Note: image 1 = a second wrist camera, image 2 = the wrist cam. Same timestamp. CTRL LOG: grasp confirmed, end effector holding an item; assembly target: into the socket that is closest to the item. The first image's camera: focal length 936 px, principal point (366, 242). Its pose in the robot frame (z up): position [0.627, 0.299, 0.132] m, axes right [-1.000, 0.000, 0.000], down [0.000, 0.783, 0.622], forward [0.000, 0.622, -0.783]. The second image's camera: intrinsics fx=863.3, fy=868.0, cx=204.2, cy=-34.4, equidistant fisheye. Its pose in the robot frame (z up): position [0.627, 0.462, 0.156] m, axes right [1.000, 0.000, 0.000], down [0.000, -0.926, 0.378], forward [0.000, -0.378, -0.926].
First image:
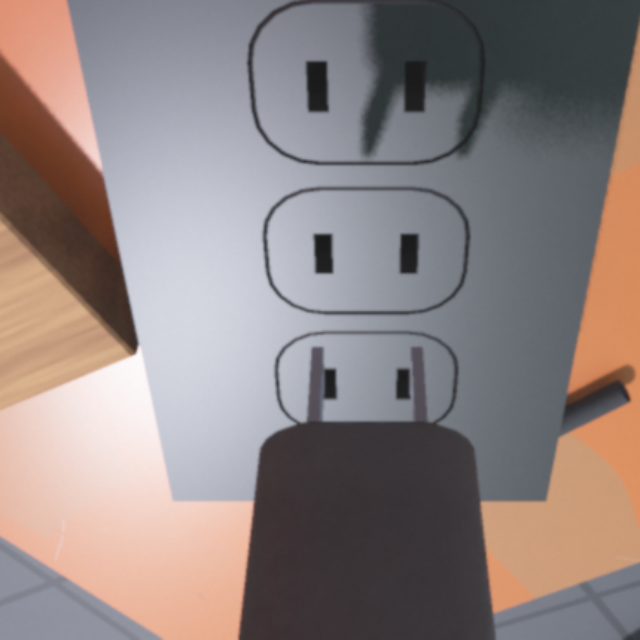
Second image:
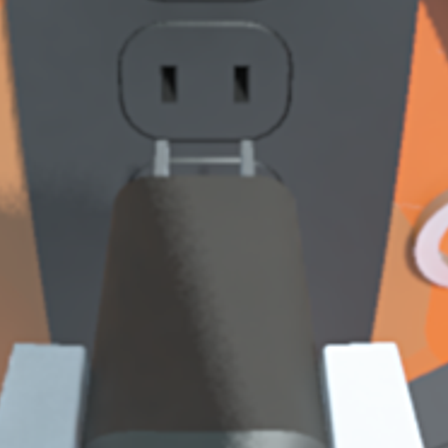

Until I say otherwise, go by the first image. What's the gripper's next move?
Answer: It's lined up and straight, so slide it straight in.
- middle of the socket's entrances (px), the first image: (366, 254)
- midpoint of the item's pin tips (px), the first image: (367, 362)
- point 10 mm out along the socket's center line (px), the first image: (366, 299)
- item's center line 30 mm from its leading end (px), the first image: (367, 568)
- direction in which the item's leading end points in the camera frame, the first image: [0.00, -0.62, 0.78]
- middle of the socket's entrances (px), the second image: (205, 84)
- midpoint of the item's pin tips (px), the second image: (204, 156)
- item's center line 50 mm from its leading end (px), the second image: (204, 418)
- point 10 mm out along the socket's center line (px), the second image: (205, 115)
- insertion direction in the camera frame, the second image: [0.00, -0.38, 0.93]
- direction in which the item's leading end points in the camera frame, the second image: [0.00, -0.38, 0.93]
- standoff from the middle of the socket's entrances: 22.1 mm
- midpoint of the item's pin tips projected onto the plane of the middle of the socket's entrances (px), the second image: (204, 84)
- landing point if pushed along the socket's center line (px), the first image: (367, 254)
